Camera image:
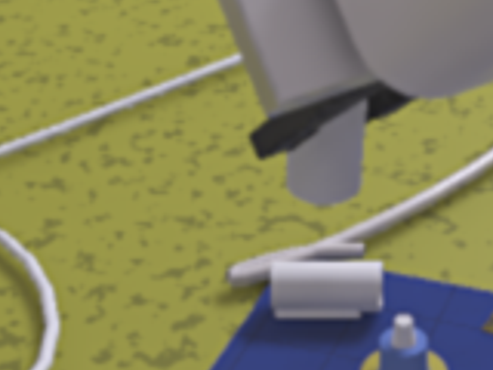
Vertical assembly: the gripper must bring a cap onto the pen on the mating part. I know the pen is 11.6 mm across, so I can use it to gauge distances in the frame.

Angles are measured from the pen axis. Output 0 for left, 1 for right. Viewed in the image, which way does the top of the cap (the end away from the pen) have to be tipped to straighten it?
0

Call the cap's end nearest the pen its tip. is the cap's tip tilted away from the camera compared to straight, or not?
yes

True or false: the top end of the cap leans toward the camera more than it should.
True

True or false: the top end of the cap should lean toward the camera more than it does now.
False

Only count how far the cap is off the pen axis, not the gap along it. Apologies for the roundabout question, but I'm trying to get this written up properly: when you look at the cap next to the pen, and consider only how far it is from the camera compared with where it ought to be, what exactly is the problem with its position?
It's too far from the camera

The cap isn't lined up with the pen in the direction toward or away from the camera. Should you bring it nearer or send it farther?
Nearer

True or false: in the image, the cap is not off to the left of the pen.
False
